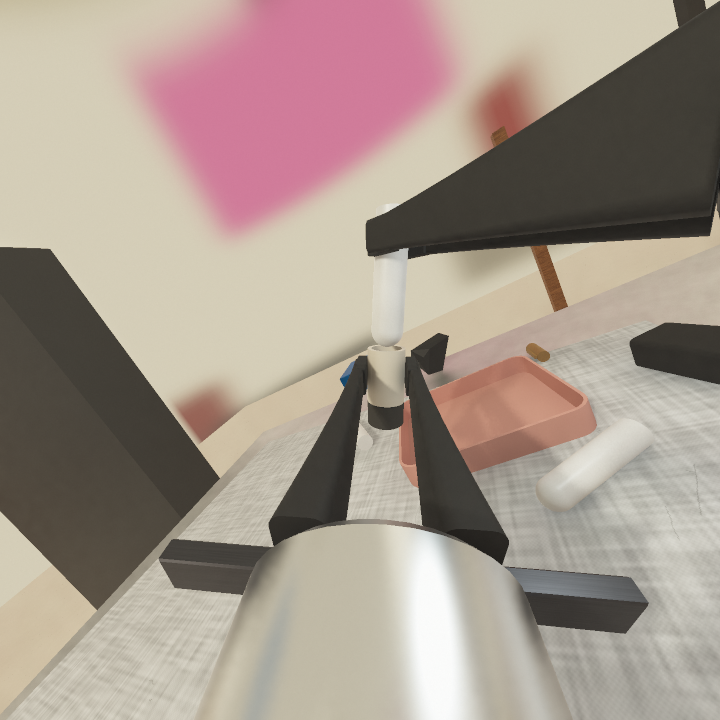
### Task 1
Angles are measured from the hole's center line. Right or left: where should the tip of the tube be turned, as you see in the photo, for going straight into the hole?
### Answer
right
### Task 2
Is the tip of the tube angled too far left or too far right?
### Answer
Too far left
